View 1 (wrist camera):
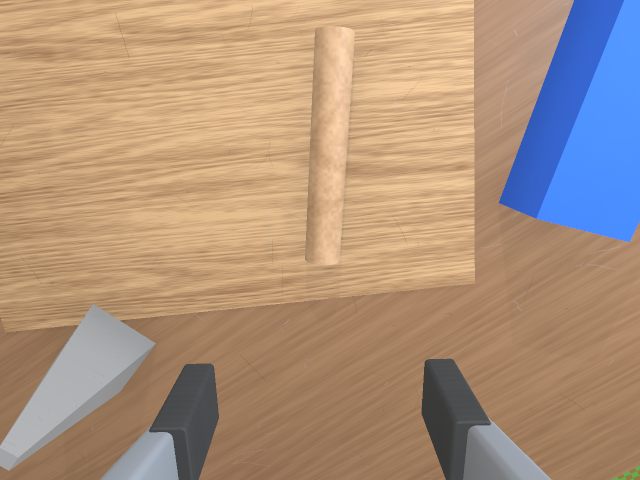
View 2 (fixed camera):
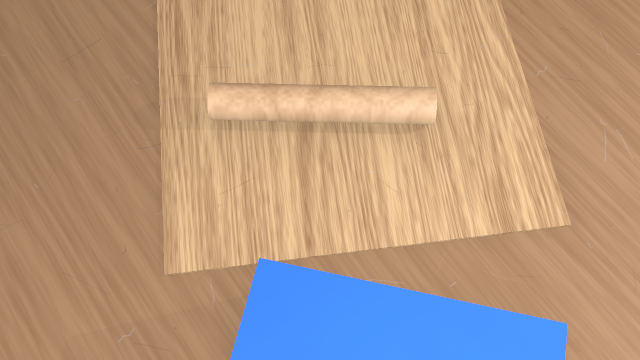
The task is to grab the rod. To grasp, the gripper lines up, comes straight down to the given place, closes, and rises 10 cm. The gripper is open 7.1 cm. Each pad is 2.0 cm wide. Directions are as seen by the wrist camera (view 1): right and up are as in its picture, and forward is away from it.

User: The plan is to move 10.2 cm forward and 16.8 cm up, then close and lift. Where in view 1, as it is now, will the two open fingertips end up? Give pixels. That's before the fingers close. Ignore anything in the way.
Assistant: (261, 47) and (379, 45)

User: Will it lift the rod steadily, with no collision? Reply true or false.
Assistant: true

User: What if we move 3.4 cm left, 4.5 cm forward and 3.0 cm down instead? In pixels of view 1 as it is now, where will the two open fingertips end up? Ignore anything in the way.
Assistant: (167, 419) and (323, 416)

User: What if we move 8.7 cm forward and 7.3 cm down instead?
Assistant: (256, 464) and (383, 461)

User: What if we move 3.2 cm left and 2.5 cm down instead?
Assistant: (123, 463) and (329, 459)

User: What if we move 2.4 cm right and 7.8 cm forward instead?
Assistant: (298, 337) and (430, 334)
